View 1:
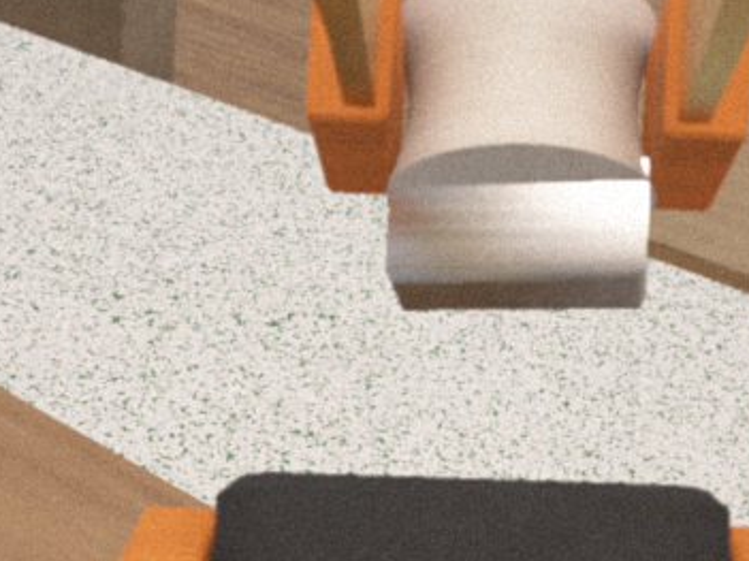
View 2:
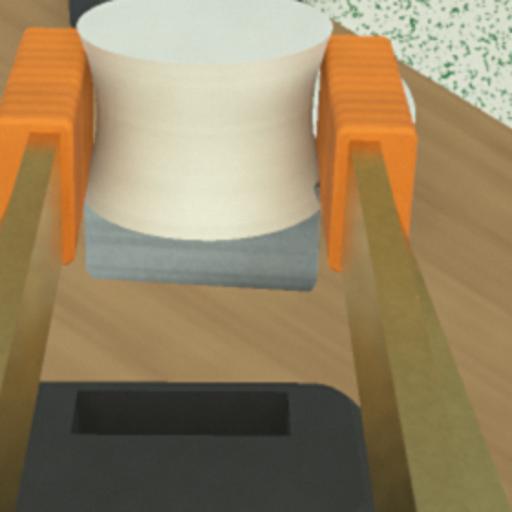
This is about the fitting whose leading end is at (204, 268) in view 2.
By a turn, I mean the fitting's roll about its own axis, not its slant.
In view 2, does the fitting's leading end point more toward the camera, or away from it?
away
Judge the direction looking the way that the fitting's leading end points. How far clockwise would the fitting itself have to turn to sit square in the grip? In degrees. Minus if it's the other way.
-6
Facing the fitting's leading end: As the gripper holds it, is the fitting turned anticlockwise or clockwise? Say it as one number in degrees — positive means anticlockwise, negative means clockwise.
6
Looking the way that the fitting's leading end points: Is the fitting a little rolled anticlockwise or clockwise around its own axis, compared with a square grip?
clockwise
